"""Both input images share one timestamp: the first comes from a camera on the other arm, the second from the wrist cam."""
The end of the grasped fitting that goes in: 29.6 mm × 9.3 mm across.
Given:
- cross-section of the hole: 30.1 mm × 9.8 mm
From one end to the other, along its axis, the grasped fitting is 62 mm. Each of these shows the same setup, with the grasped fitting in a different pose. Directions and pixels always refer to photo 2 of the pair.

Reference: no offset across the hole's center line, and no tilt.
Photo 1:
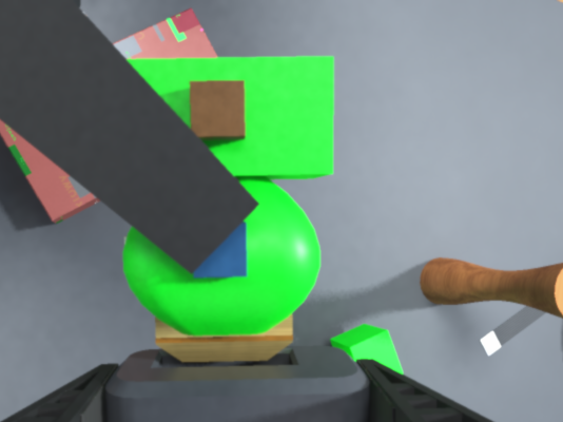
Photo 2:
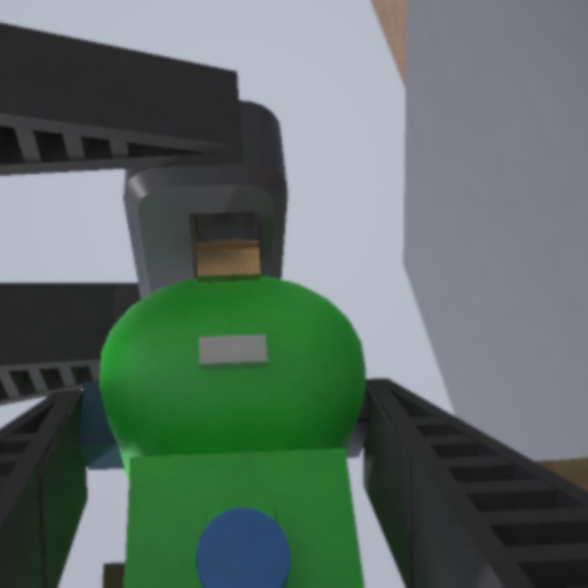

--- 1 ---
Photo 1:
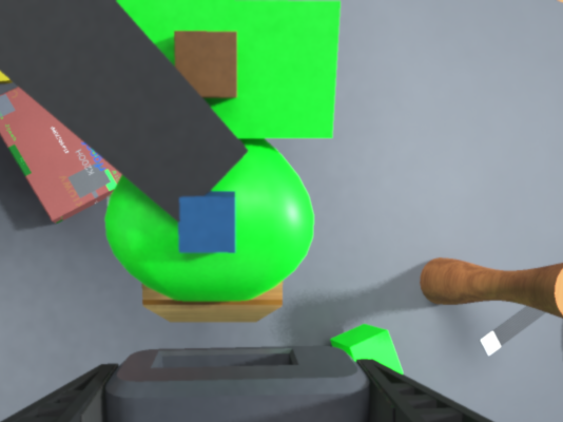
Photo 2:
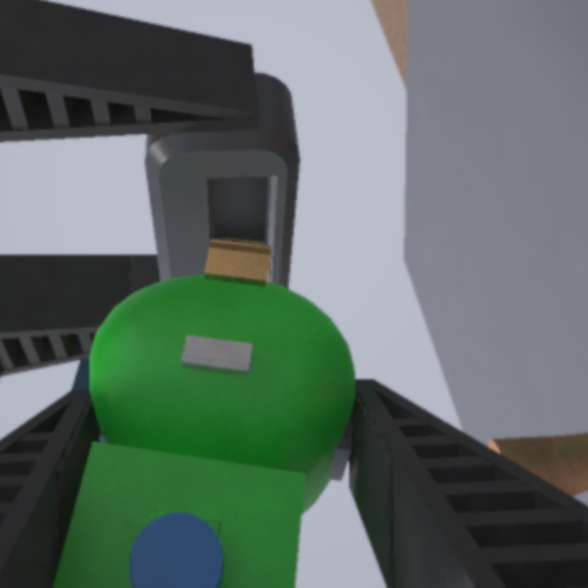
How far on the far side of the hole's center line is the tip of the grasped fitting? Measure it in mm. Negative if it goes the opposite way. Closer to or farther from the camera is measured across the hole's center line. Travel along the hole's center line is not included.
-2.4
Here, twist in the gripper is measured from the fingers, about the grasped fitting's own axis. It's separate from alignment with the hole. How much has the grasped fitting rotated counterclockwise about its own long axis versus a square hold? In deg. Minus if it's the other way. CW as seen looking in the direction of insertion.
0
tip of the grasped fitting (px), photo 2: [245, 271]

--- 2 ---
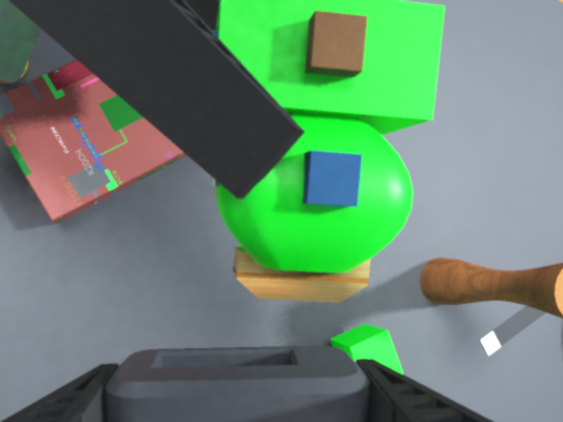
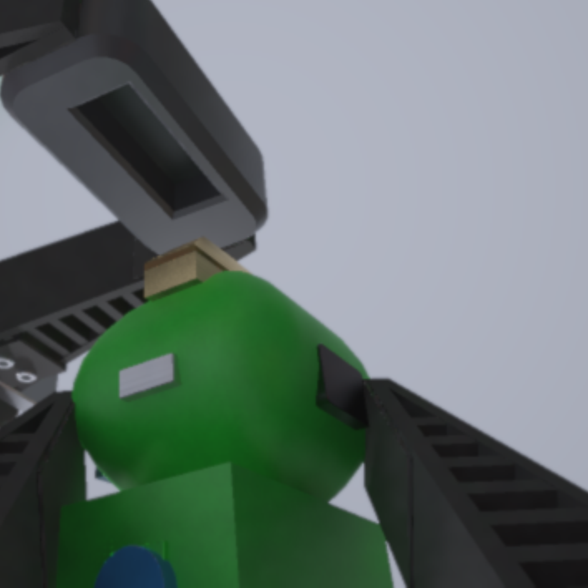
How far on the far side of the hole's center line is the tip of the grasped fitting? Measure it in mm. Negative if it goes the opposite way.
+13.0
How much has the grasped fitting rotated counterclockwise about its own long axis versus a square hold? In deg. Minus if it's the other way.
+32
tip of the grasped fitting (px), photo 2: [220, 265]

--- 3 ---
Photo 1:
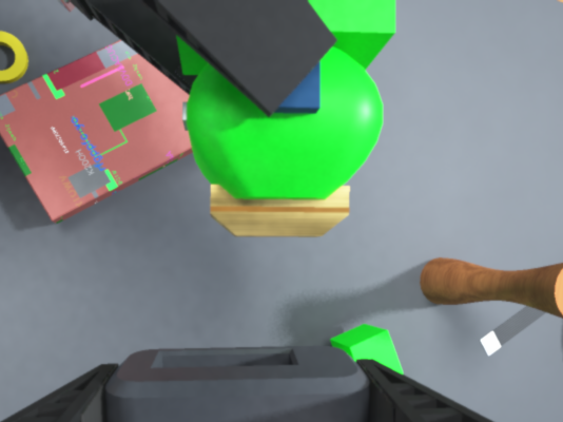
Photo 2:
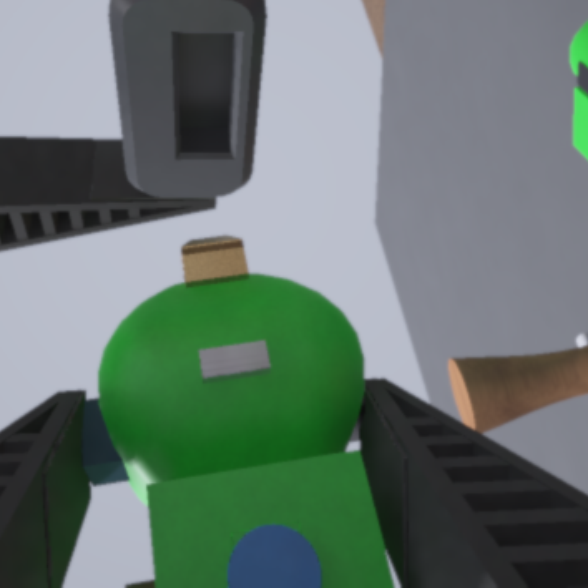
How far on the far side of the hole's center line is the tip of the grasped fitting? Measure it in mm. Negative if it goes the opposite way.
+12.1
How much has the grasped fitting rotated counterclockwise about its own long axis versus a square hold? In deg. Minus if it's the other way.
0
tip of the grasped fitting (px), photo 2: [209, 267]

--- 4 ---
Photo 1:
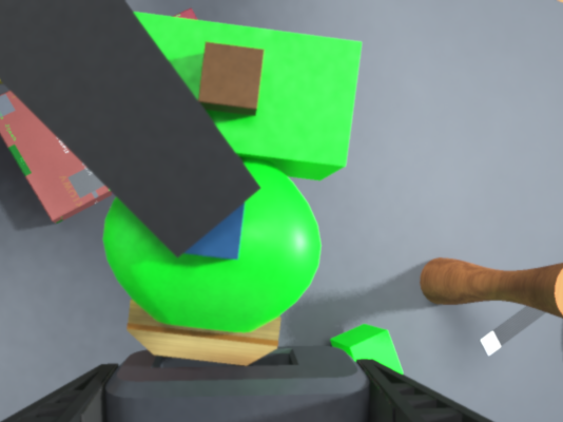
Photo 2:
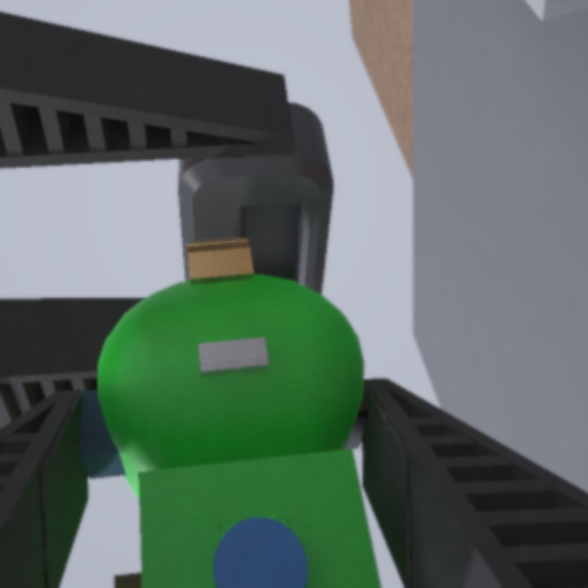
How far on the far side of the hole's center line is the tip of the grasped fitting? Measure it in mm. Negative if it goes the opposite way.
-5.2
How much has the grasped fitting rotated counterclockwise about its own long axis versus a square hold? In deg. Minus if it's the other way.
0
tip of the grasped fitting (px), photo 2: [216, 269]

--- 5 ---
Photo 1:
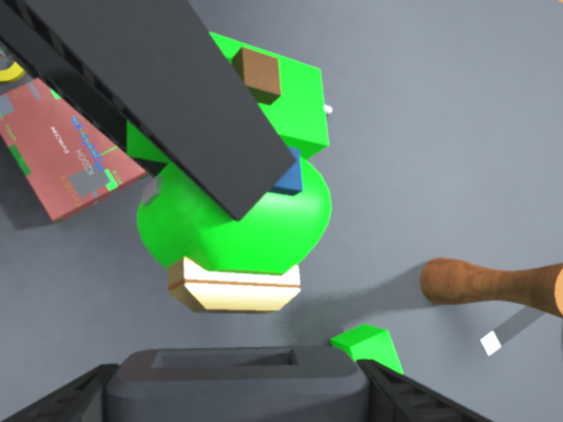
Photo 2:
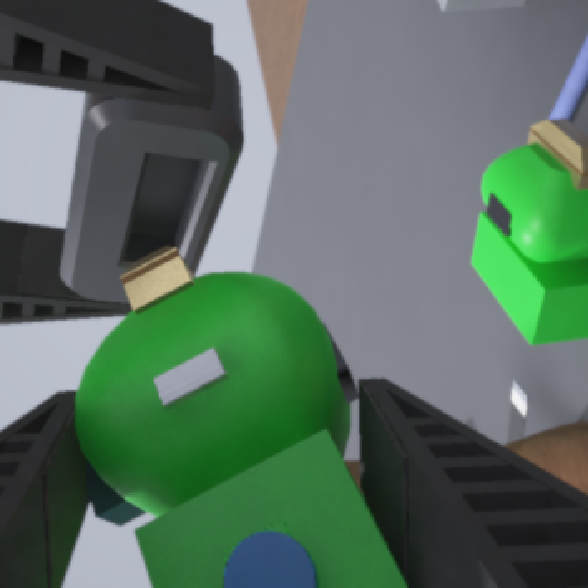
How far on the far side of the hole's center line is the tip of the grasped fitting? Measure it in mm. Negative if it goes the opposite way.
+3.2
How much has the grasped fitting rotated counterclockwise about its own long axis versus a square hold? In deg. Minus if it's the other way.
+15
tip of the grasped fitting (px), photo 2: [168, 278]
